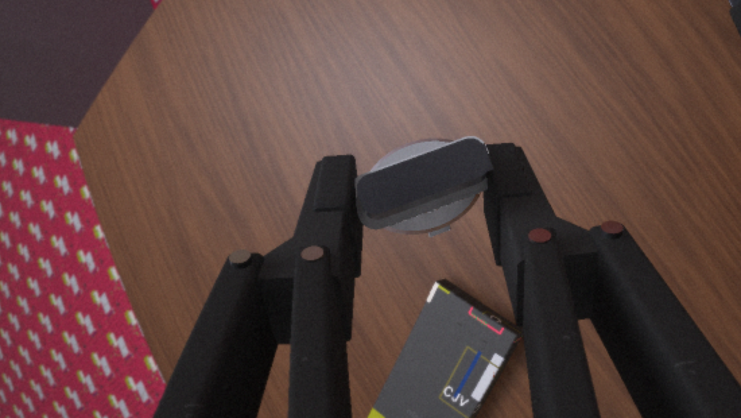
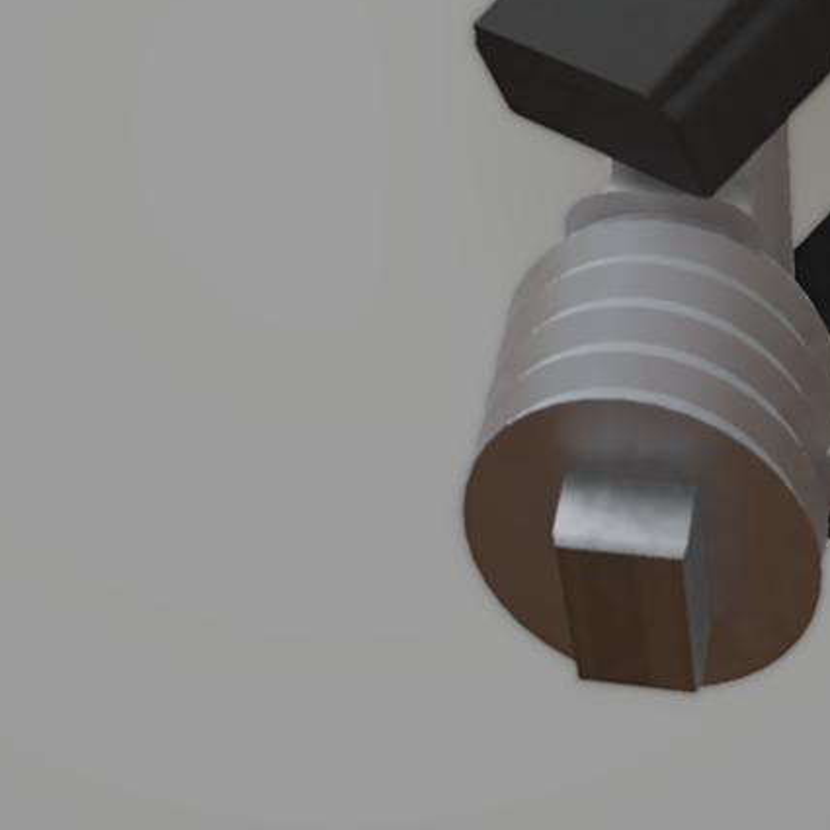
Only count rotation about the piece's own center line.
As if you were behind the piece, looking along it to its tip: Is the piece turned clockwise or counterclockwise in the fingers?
Counterclockwise
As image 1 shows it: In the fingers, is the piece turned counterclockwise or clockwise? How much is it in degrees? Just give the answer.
15.7° counterclockwise
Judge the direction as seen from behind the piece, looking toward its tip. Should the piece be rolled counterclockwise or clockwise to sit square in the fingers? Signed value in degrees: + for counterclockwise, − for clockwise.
-15.7
